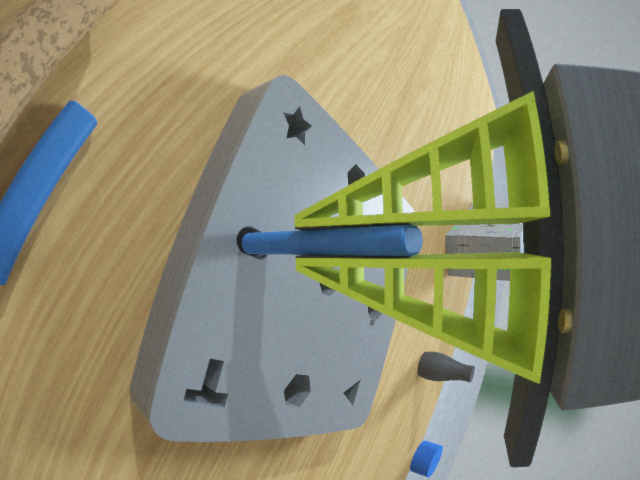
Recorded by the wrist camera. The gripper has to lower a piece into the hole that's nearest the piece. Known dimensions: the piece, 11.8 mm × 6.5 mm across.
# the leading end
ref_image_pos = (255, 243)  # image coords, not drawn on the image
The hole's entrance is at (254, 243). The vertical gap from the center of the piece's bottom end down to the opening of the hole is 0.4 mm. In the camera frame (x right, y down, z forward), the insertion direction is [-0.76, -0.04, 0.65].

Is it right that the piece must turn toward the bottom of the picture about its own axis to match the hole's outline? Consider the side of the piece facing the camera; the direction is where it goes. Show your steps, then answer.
Across its leading end, its midline runs from (254, 235) to (255, 251)
Matched to the hole, that would run from (257, 235) to (252, 251)
So it's rolled about 23° toward the bottom of the picture
So: No
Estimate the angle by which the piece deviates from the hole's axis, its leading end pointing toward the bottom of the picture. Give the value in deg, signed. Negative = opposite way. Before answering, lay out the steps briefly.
Leading end at (255, 243)
50 mm back along its center line: (402, 240)
If it were straight, that would be at (398, 253)
The difference has a component of 13.0 px toward the top of the picture
At about 4.55 px/mm, that's 13.0 / 4.55 = 2.9 mm
Its back end leans asin(2.9 / 50) = 3° that way, so its leading end points toward the bottom of the picture
So: 3
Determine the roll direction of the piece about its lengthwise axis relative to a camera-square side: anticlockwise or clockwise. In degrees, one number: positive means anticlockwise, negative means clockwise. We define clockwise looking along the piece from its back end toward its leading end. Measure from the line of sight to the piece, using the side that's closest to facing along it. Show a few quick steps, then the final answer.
Across its leading end, its midline runs from (254, 235) to (255, 251)
Square to the camera, that would run from (254, 235) to (255, 251)
So it's rolled about 0°
So: 0
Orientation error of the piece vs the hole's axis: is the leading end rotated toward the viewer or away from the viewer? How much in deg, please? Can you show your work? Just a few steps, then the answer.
Leading end at (255, 243)
50 mm back along its center line: (402, 240)
If it were straight, that would be at (398, 253)
The difference has a component of 3.5 px away from the viewer
At about 2.02 px/mm, that's 3.5 / 2.02 = 1.7 mm
Its back end leans asin(1.7 / 50) = 2° that way, so its leading end points toward the viewer
So: 2 deg toward
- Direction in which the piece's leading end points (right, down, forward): [-0.78, 0.02, 0.63]
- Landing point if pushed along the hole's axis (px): (254, 243)
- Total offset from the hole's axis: 0.1 mm
